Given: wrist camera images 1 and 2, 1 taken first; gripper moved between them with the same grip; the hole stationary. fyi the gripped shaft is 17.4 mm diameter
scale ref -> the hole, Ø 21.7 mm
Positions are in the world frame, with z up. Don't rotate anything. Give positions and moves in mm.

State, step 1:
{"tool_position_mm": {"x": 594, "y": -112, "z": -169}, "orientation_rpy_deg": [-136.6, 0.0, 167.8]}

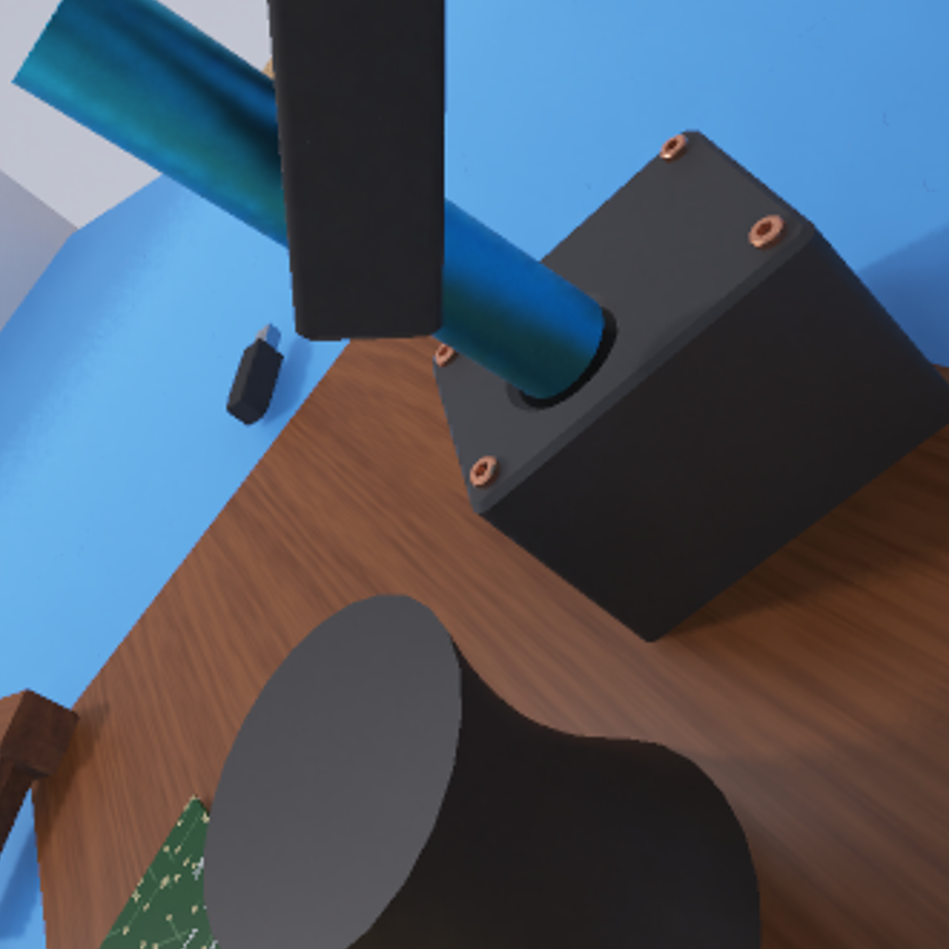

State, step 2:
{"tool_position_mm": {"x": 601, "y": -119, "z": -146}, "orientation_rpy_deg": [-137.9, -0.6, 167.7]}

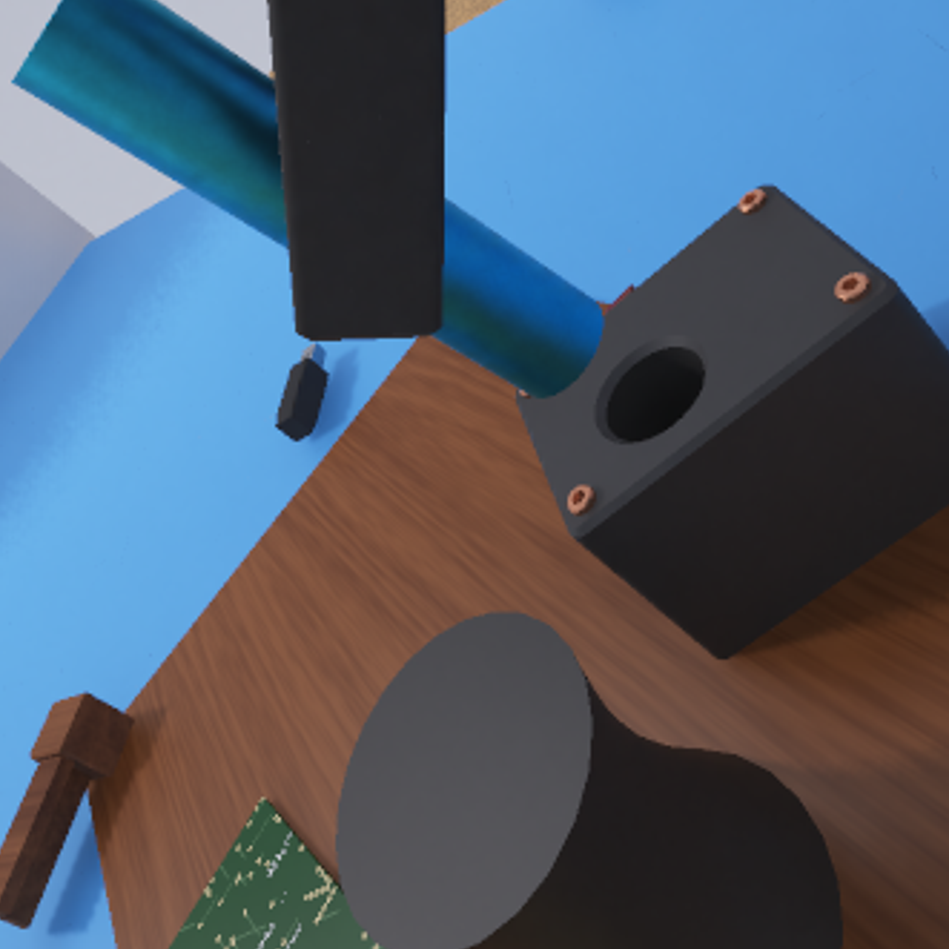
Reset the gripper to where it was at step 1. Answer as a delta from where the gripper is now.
{"x": -7, "y": 7, "z": -23}
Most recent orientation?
[-137.9, -0.6, 167.7]
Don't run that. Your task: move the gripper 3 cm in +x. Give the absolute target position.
{"x": 631, "y": -119, "z": -146}
